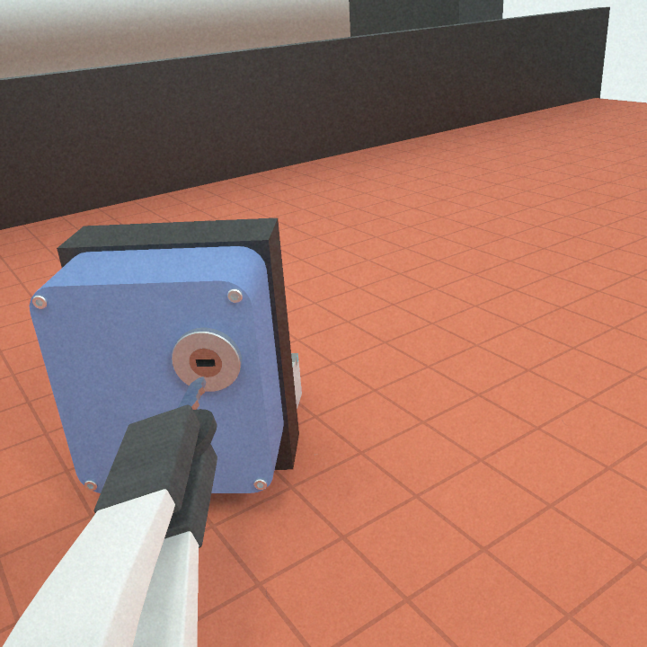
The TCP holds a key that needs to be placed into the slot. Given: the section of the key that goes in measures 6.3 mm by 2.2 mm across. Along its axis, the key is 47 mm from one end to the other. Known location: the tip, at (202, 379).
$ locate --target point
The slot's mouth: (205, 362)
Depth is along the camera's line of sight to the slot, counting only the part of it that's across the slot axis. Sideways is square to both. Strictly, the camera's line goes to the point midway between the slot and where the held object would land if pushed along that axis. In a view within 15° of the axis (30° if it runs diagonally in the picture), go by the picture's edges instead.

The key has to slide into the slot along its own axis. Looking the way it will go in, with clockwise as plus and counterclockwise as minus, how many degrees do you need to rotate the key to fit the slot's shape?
+13°
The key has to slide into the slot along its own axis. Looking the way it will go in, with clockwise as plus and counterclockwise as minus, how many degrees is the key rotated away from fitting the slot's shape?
-13°
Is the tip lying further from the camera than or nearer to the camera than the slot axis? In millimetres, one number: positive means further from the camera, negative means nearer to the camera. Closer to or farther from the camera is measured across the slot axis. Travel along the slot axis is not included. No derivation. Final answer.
-4
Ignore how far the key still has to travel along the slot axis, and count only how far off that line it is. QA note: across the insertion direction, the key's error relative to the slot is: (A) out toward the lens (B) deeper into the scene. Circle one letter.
A
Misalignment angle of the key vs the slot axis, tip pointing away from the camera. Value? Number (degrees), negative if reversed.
0
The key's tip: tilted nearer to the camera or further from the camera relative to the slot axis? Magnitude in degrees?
0 degrees
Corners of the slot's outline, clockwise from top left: (195, 359), (214, 359), (215, 366), (196, 366)
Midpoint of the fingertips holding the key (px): (173, 441)
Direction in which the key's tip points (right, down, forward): [0.09, -0.43, 0.90]
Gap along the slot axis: 17 mm
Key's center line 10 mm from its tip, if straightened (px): (195, 395)
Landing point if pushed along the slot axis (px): (213, 355)
